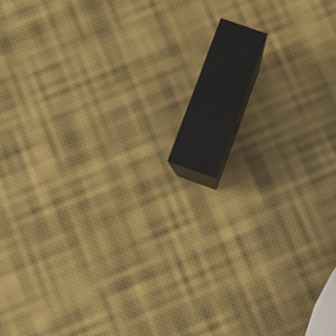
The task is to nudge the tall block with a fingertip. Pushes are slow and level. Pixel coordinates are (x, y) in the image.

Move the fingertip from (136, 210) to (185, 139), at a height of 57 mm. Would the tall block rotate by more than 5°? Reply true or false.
false
